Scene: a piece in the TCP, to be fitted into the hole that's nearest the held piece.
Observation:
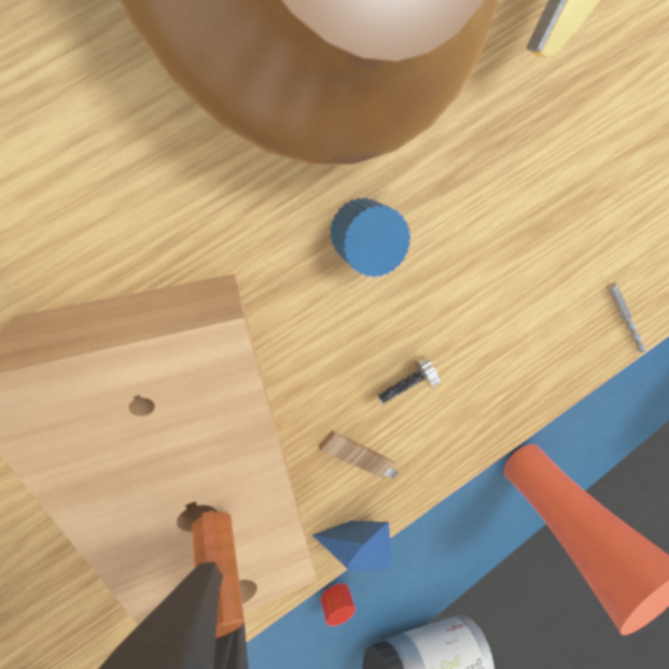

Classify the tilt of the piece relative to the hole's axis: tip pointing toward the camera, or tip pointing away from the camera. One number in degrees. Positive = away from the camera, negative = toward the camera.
-17
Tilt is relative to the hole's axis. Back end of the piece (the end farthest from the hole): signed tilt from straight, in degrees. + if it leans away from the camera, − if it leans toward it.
17°
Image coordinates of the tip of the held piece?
x=211, y=520
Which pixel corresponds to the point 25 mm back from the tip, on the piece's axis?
x=220, y=612
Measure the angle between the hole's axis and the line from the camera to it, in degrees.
50°
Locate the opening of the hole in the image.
x=197, y=518
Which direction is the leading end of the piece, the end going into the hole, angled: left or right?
left
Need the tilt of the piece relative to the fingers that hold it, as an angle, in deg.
25°
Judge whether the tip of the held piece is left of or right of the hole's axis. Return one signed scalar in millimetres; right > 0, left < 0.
4.1
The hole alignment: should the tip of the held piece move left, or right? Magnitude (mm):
Left, 4.1 mm
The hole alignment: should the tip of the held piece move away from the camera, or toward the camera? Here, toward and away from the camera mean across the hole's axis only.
Away
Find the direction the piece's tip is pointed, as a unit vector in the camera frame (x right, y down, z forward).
[-0.37, -0.69, 0.63]
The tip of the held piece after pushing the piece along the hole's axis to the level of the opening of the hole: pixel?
x=211, y=513
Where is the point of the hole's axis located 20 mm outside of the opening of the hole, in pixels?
x=196, y=581
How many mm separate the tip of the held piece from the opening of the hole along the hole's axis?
2.4 mm
